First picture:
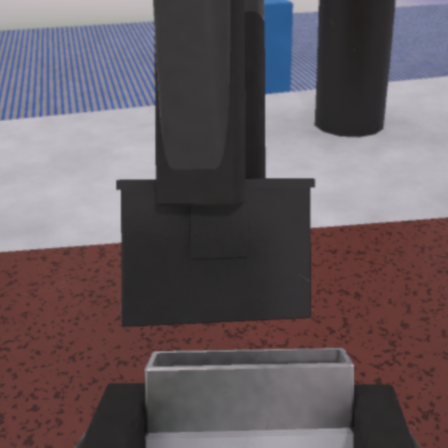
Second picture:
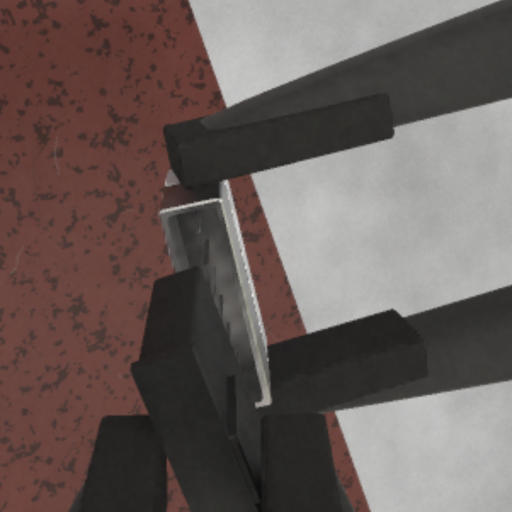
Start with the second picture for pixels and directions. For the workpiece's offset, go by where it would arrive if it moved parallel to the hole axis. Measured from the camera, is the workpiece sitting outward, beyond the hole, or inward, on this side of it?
Outward
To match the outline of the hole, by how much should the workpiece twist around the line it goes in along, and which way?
Clockwise, 7°.
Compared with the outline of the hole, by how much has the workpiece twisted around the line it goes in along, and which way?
Anticlockwise, 7°.
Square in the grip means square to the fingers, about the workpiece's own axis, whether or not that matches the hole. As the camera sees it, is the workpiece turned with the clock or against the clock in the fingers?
against
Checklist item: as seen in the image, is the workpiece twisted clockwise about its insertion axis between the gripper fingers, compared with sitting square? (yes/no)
No
